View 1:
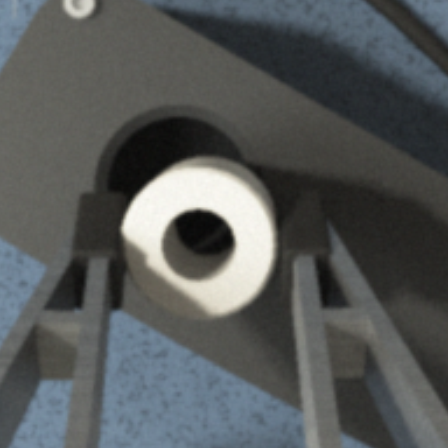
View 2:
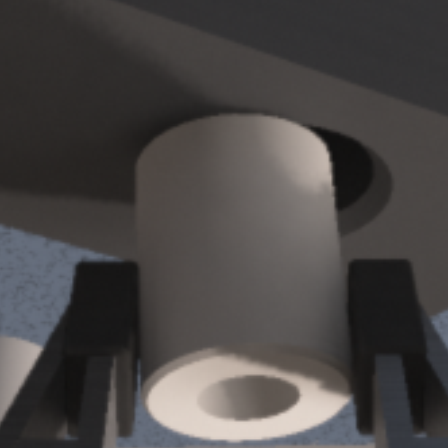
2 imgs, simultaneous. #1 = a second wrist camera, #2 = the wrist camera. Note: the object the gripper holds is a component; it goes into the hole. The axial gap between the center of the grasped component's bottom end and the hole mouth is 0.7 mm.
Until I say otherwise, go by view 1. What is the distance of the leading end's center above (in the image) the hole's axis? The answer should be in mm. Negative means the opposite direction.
-6
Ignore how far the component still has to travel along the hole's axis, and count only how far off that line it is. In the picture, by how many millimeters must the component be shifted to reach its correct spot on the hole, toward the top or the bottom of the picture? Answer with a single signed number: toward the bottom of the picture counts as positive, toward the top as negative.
-6 mm
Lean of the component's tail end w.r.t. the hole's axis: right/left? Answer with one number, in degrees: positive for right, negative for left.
-3
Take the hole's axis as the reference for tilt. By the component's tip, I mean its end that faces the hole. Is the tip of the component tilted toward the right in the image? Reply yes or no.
yes
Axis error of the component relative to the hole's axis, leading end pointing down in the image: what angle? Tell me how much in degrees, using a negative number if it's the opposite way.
0
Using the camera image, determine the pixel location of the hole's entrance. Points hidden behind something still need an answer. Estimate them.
(178, 188)
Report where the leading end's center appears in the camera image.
(207, 223)
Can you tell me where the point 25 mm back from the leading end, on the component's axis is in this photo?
(199, 243)
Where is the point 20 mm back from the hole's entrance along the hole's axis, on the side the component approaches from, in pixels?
(176, 200)
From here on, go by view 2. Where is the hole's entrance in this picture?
(273, 189)
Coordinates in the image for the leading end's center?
(232, 168)
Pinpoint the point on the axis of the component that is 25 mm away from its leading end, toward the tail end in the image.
(247, 381)
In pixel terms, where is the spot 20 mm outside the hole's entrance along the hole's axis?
(278, 353)
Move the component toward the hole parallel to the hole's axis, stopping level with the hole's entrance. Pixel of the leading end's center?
(232, 162)
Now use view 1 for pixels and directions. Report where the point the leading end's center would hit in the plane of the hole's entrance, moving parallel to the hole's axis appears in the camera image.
(207, 223)
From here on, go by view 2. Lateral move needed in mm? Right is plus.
5 mm
